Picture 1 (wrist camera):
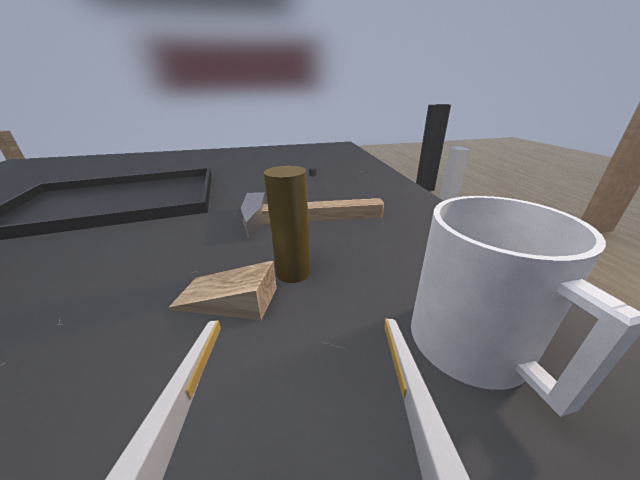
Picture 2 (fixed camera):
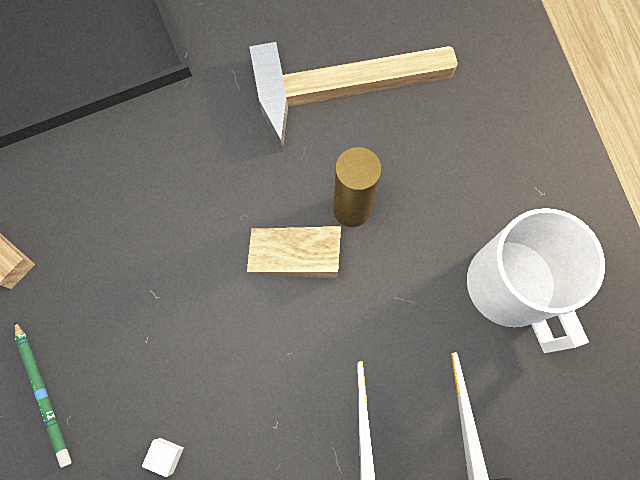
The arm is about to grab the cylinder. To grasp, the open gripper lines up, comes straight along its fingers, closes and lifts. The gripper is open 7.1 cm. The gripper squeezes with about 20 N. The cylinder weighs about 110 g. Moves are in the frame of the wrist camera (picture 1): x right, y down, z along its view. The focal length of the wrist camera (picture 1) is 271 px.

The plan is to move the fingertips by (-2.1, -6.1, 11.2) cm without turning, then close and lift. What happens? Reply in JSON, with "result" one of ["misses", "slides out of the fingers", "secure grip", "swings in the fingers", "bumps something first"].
{"result": "misses"}

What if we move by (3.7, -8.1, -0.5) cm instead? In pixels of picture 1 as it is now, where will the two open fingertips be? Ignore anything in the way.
(304, 132) and (477, 128)

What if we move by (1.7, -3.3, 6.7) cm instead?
(281, 244) and (386, 243)

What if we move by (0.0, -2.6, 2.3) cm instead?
(236, 260) and (373, 258)

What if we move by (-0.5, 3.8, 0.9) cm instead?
(215, 400) and (368, 399)
